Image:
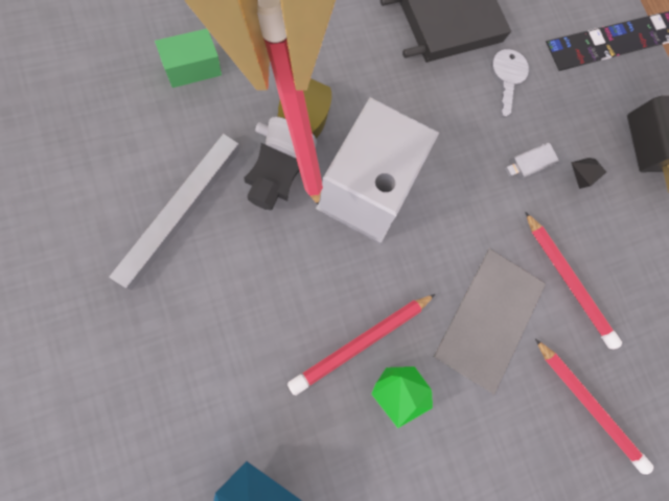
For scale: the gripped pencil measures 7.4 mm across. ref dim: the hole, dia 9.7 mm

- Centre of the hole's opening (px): [385, 182]
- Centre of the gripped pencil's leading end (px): [317, 204]
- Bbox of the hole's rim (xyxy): [374, 173, 395, 192]
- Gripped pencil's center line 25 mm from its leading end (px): [309, 169]
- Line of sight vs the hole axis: 25°
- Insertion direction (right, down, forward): [-0.08, 0.23, 0.97]
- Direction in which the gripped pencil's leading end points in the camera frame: [0.09, 0.43, 0.90]
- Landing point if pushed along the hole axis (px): [317, 209]
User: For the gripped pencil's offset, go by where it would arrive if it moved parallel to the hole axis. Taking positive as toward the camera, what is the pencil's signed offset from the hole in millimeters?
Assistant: +22.5 mm
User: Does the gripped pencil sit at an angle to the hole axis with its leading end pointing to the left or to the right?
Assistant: Right
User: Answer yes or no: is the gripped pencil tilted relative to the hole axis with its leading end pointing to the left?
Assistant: No
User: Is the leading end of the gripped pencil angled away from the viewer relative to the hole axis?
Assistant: No
